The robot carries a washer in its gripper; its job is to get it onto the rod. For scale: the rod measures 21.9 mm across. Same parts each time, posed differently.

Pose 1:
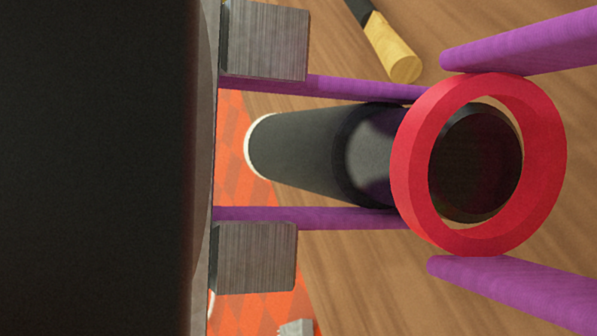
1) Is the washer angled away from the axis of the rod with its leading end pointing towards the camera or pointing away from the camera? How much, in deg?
towards, 0.9°

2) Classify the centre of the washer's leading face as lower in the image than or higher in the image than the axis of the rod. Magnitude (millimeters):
higher, 0.1 mm

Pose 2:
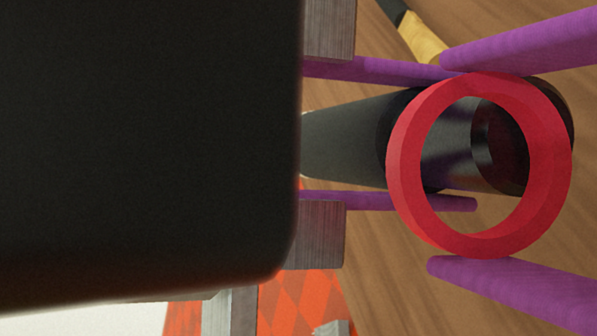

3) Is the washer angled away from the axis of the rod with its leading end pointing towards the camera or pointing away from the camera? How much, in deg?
away, 4.0°

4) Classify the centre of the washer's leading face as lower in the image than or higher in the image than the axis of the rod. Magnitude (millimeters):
lower, 5.0 mm

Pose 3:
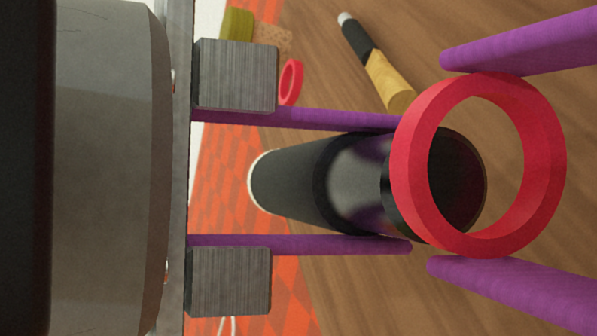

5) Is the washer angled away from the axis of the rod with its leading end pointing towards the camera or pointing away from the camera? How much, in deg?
towards, 3.5°

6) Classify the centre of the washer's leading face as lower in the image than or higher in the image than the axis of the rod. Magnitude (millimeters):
higher, 3.5 mm

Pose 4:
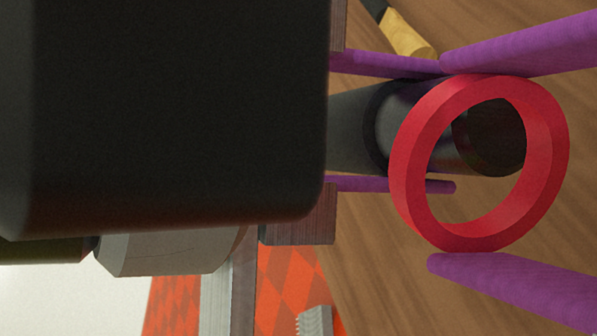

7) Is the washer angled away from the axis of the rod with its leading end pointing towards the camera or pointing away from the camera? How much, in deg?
away, 1.0°

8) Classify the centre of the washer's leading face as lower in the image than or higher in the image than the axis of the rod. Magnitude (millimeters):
lower, 6.7 mm

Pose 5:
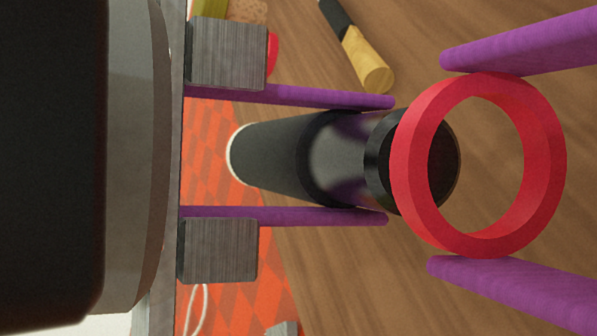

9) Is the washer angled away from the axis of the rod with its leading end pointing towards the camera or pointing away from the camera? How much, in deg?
0.0°

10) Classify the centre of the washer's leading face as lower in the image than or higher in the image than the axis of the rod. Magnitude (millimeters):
0.0 mm

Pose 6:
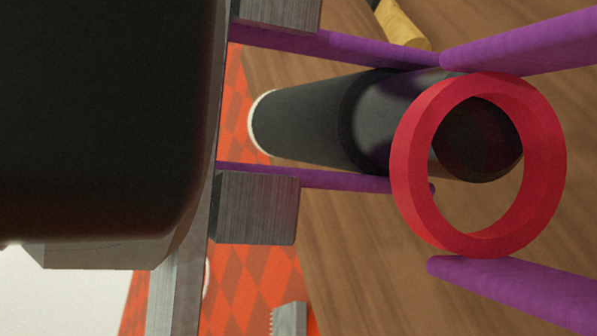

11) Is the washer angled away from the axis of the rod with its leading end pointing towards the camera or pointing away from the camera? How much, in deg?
away, 0.1°

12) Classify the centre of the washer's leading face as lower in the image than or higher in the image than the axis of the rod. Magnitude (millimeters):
lower, 7.5 mm
